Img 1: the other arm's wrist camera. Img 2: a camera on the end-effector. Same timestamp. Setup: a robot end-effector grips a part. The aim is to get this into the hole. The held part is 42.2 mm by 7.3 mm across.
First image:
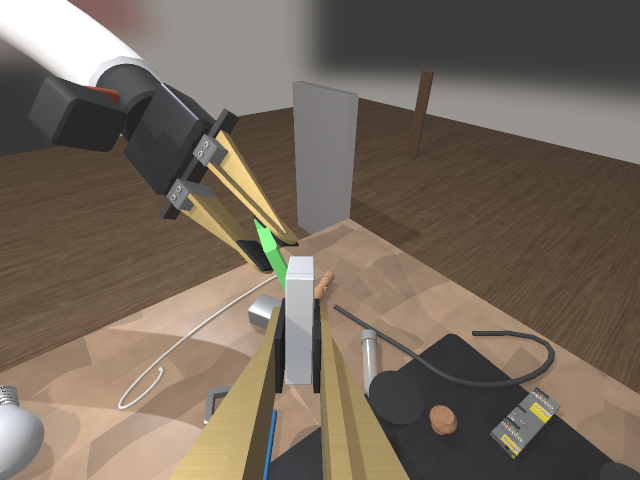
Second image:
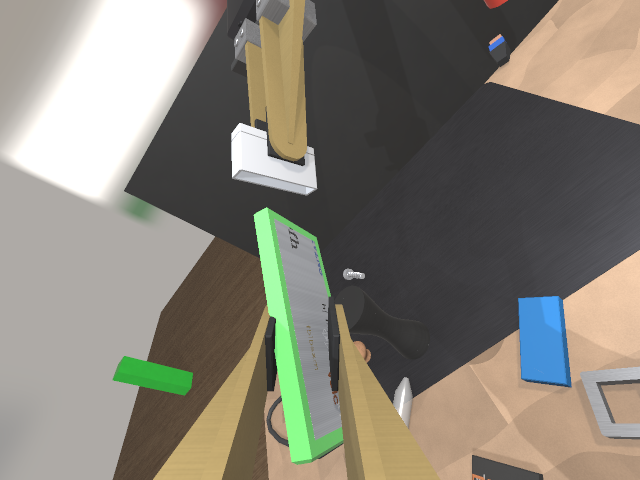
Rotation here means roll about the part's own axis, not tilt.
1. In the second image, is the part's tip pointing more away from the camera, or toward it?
away
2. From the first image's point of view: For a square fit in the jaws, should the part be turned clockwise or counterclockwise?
counterclockwise
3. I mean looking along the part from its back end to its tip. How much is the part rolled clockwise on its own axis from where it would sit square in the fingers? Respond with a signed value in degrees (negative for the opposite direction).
-31
